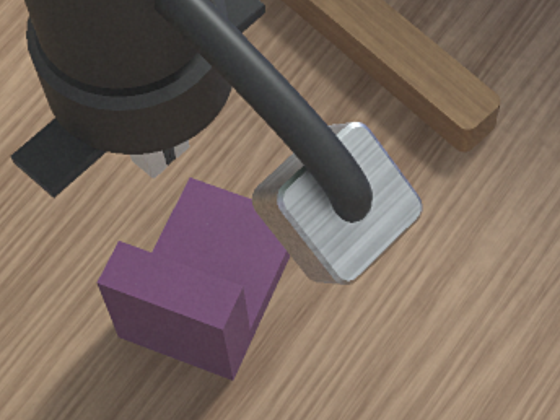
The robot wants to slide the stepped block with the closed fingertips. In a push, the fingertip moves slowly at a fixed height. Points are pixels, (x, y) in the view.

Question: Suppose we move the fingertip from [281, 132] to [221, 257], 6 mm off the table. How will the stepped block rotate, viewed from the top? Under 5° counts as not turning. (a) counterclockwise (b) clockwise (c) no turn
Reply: c
